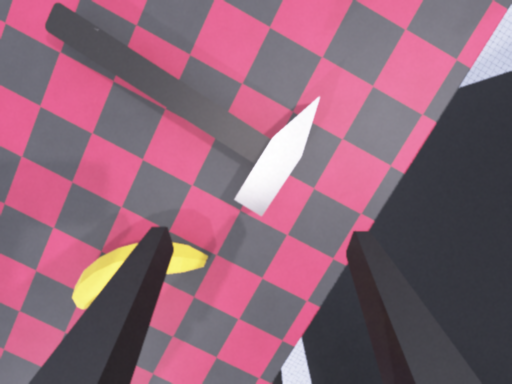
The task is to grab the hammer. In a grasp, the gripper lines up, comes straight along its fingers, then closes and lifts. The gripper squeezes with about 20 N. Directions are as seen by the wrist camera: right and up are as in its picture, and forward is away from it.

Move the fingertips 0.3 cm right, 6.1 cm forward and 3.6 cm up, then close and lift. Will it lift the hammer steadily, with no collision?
No
